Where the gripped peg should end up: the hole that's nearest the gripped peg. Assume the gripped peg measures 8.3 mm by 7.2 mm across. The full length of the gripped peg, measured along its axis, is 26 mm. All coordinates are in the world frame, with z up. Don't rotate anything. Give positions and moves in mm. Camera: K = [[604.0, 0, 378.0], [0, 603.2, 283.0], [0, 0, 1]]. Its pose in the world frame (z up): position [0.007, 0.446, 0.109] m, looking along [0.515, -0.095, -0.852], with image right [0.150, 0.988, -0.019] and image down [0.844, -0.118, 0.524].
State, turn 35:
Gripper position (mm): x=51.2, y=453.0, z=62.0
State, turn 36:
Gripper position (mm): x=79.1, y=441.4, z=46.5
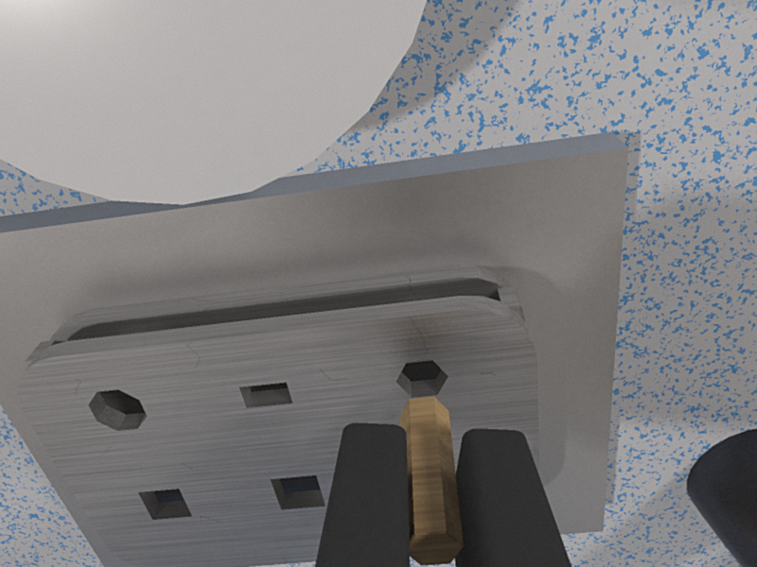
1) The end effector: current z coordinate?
46.5
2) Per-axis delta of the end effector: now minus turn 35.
x=27.9, y=-11.6, z=-15.5
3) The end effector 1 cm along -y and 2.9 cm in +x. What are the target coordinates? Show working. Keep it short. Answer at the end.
Now at x=79.1, y=441.4, z=46.5
Move by x=29.0, y=-10.0, z=0.0
x: 79.1 + 29.0 = 108.1
y: 441.4 - 10.0 = 431.4
z: 46.5 + 0.0 = 46.5
Answer: x=108.1, y=431.4, z=46.5
